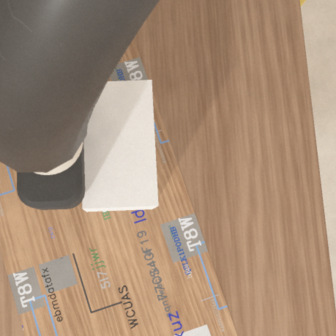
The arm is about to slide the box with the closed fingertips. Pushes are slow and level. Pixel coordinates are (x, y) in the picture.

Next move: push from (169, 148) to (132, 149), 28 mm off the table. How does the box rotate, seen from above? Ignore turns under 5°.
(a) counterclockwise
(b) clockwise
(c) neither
c
